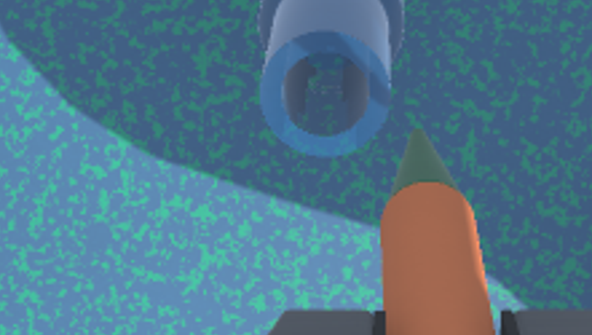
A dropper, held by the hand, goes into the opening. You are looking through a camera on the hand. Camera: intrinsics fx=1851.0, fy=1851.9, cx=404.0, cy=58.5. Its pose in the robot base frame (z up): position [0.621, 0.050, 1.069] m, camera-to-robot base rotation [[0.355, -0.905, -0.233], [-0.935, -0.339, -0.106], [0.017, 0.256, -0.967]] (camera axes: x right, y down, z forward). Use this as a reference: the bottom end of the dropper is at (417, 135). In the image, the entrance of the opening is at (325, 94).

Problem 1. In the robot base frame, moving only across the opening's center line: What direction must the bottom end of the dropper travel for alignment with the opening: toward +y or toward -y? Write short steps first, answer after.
Move to the right ≈ -10.0 mm, along [0.35, -0.94, 0.00]
Move away from the viewer ≈ -3.6 mm, along [-0.94, -0.35, 0.00]
y: -10.0 × -0.94 + -3.6 × -0.35 = 10.7 mm
Final answer: +y
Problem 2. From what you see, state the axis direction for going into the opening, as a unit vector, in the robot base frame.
[0.00, 0.00, -1.00]
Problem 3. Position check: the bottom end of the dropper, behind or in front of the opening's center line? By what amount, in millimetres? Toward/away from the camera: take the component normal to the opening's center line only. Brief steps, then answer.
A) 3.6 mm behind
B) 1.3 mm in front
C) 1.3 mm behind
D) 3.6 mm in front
Leading end at (417, 135), opening at (325, 94)
Gap along the axis ≈ 3.6 mm
Pushed straight in, it lands at (417, 126)
Its miss has a component of 31.6 px away from the viewer
Scale that way ≈ 8.79 px/mm
Offset = 31.6 / 8.79 = 3.6 mm
Final answer: A
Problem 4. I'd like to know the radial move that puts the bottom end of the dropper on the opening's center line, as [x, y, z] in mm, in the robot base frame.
[-0.1, 10.7, 0.0]
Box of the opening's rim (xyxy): [281, 52, 368, 136]
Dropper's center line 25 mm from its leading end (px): (426, 214)
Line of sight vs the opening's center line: 16°
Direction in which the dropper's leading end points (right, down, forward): [-0.02, -0.26, 0.97]
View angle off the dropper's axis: 17°
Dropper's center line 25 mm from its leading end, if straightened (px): (424, 214)
